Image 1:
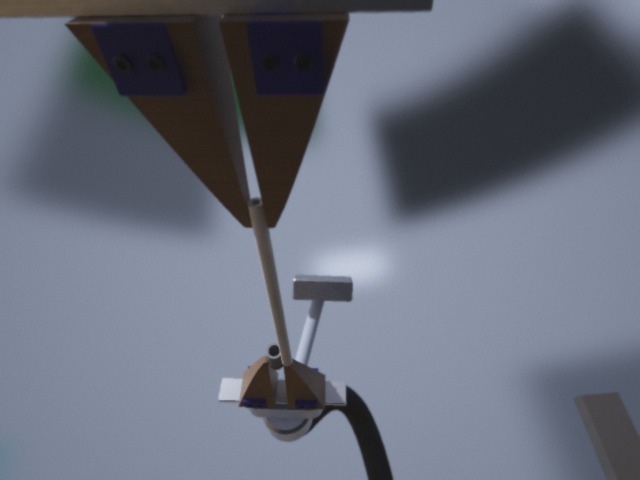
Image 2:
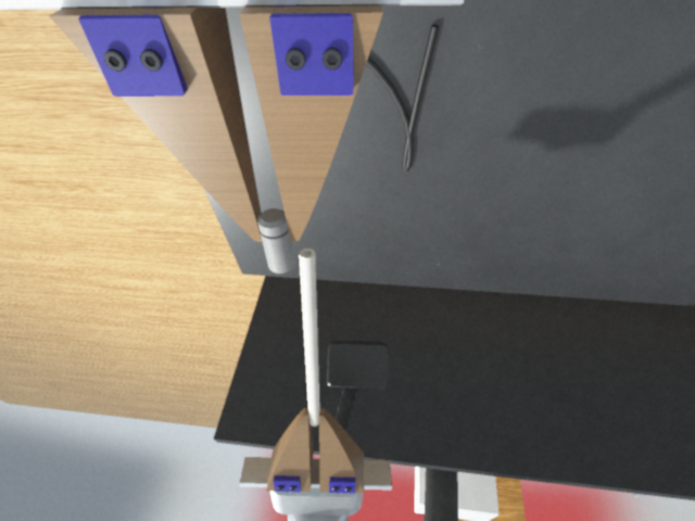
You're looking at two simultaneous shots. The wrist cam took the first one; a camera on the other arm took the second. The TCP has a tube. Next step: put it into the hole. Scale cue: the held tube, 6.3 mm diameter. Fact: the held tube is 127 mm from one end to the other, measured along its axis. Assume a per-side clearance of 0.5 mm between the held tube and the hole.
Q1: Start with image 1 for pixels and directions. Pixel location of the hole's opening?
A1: [274, 350]
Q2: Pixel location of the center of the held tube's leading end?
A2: [287, 361]
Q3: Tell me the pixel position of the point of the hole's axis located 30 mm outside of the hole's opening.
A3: [269, 331]
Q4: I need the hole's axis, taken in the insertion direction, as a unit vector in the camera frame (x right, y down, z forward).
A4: [-0.02, 0.61, 0.79]
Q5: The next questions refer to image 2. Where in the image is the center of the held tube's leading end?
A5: [307, 253]
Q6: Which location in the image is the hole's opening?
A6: [281, 263]
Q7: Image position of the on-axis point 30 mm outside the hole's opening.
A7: [291, 310]
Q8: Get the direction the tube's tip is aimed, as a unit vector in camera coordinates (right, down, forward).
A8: [0.04, -0.78, -0.62]
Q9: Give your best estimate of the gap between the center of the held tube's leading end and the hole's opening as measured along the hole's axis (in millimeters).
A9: 1.5
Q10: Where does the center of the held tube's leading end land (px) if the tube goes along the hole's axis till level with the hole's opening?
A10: [306, 250]
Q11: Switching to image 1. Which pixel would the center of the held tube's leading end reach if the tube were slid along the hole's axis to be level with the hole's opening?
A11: [287, 362]
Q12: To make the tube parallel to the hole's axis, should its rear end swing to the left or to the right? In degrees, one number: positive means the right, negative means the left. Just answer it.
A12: 0
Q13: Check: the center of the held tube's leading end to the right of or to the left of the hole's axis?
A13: right
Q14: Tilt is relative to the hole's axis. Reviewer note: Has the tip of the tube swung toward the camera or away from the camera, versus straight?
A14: The tip has swung 8° toward the camera.
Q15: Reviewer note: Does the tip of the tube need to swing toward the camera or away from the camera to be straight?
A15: The tip needs to swing 8° away from the camera.
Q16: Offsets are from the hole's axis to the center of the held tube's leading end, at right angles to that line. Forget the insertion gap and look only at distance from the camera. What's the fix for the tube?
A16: Move it away from the camera.
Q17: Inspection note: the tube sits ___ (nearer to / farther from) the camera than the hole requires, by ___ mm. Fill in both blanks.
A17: Nearer to, 9.3 mm
